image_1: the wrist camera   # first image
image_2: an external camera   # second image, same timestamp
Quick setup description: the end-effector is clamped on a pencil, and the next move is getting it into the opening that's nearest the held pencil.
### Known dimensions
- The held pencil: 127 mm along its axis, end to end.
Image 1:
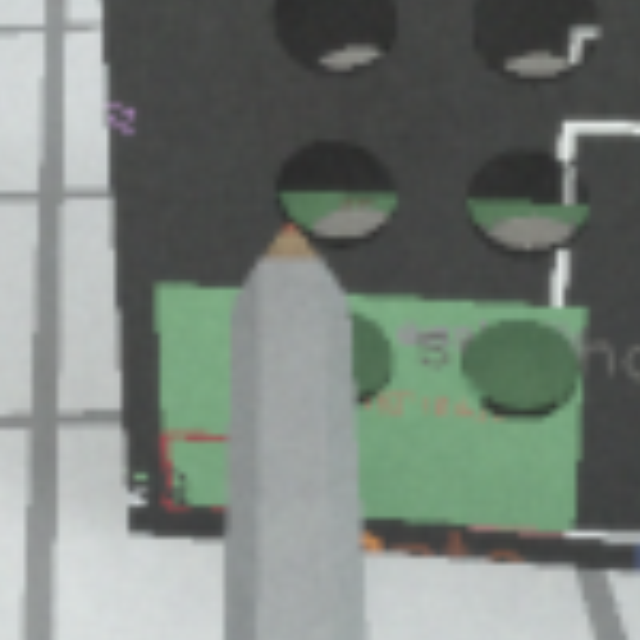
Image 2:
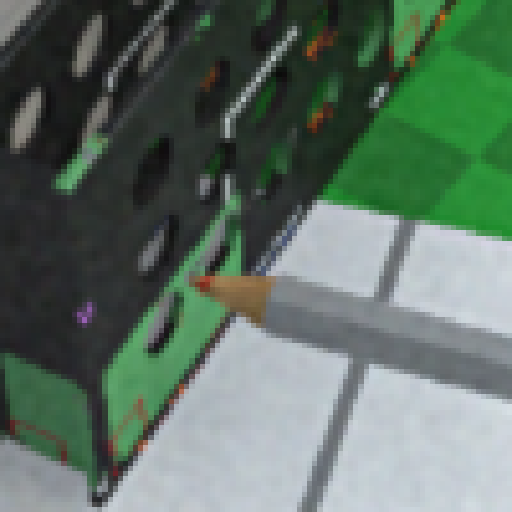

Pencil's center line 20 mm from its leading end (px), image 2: [334, 320]
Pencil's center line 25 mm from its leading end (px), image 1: [291, 395]
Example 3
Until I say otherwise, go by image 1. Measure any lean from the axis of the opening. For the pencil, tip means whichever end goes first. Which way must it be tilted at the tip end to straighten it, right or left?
right
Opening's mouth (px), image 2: [159, 249]
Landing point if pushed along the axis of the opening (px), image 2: [148, 263]
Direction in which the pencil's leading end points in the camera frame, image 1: [0.04, -0.50, 0.87]
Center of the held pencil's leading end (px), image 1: [289, 229]
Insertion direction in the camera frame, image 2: [-0.89, -0.31, 0.32]
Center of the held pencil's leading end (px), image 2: [190, 281]
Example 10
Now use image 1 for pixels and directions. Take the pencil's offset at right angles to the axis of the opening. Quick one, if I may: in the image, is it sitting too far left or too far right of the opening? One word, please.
left
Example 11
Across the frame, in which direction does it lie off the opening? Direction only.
left
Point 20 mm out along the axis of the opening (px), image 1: [302, 316]
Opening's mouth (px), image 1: [335, 195]
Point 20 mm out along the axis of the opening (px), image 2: [291, 303]
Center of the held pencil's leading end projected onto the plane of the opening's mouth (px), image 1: [300, 192]
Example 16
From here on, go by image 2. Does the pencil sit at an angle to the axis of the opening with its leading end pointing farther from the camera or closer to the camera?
Closer
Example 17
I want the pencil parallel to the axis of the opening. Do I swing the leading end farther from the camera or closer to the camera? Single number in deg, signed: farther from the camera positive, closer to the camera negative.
+5
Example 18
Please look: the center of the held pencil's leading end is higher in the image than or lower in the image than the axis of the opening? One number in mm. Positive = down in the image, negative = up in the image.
+2
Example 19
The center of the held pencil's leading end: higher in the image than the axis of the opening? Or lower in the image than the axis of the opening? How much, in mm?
2 mm lower
